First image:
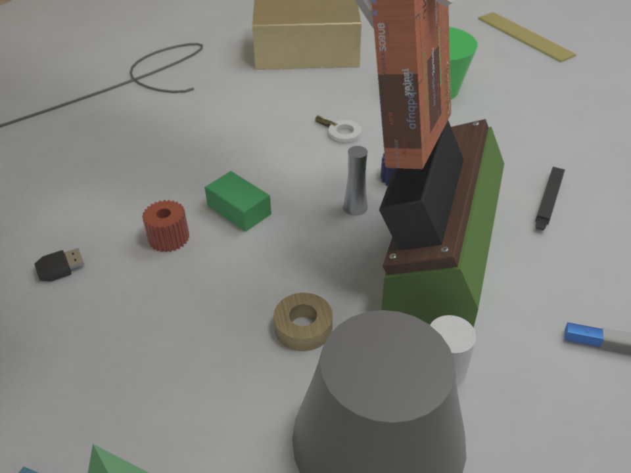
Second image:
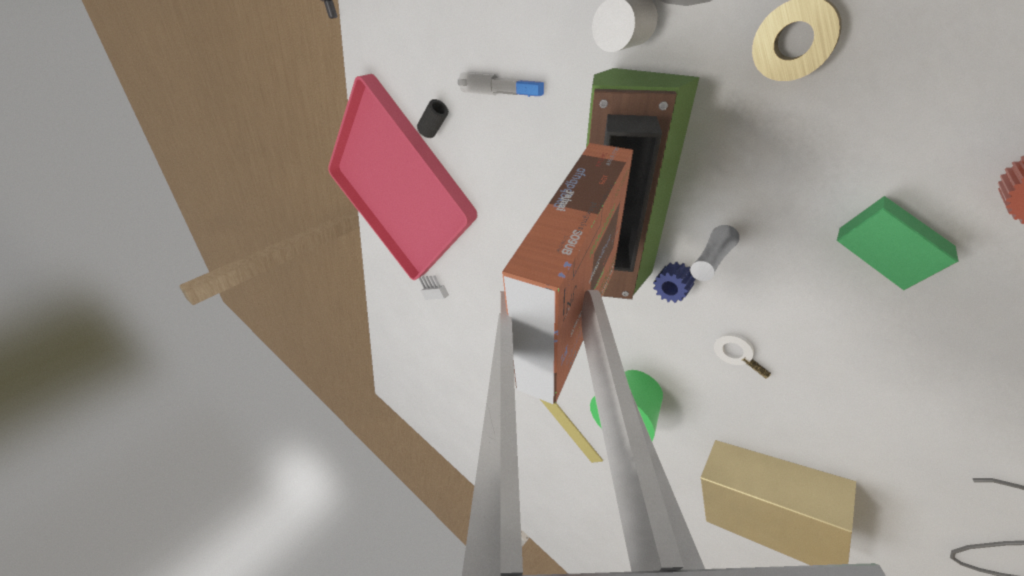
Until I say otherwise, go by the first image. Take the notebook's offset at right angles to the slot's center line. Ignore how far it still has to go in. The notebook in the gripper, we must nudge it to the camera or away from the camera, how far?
Away from the camera, 7.4 mm.
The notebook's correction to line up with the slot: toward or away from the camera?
Away
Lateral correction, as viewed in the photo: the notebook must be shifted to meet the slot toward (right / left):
Left
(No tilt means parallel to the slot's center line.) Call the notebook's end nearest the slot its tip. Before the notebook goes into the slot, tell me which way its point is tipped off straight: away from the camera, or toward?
Toward
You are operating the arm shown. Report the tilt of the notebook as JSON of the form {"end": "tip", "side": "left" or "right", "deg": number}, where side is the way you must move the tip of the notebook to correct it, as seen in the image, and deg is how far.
{"end": "tip", "side": "right", "deg": 18}
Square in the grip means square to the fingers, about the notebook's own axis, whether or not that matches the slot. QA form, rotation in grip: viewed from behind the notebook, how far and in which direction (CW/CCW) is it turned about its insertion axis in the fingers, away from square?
6° CCW
